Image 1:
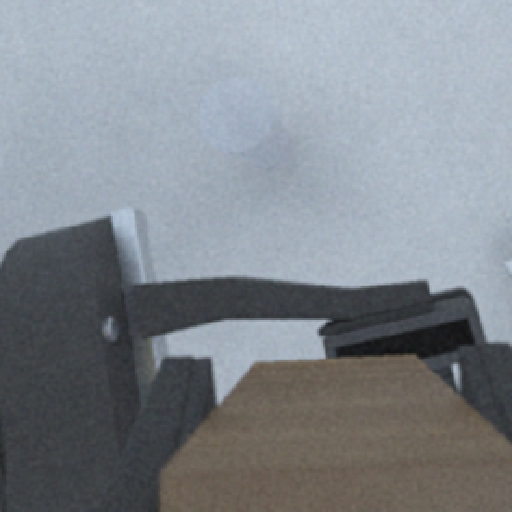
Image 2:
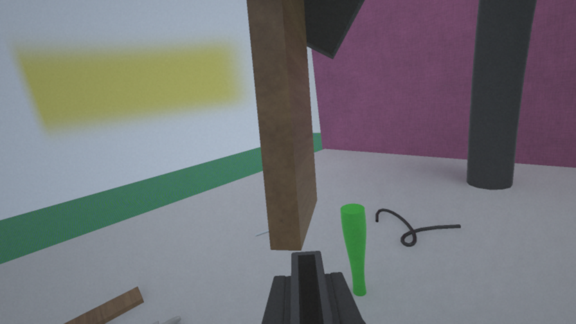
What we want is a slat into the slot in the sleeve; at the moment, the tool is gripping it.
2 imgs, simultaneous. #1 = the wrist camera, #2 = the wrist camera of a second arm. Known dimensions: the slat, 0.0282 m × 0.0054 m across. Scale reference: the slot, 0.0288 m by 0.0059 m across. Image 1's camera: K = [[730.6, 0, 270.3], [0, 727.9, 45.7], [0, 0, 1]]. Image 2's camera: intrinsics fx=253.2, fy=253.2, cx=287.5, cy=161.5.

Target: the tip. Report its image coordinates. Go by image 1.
[335, 374]
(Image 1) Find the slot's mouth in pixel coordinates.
[404, 347]
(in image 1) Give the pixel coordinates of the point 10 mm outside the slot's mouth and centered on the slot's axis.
[403, 353]
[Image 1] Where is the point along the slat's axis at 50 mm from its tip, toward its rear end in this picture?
[339, 433]
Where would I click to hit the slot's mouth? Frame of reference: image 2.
[308, 284]
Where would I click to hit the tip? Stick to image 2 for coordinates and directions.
[299, 220]
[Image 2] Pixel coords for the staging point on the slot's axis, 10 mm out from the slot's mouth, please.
[306, 255]
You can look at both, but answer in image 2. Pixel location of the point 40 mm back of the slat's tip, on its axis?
[284, 30]
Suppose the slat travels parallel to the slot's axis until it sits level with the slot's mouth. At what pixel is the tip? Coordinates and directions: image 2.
[307, 318]
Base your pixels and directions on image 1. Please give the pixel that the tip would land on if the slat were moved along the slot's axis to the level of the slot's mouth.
[349, 354]
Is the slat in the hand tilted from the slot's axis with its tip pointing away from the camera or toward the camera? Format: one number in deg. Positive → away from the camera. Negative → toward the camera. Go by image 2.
-7
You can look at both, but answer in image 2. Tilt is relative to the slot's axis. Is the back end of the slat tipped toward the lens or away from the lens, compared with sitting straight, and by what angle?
Away from the lens, 7°
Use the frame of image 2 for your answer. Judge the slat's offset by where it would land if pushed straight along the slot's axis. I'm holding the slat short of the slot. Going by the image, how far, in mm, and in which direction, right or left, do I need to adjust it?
1.0 mm, right
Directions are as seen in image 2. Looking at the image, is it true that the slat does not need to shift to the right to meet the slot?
No
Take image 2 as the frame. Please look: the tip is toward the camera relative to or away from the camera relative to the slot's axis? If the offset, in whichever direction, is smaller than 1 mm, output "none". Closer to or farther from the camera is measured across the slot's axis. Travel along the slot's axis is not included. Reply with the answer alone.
toward
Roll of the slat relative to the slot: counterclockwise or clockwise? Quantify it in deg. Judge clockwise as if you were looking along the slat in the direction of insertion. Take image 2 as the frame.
clockwise, 10 deg
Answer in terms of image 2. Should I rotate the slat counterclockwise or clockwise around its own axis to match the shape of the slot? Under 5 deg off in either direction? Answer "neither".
counterclockwise
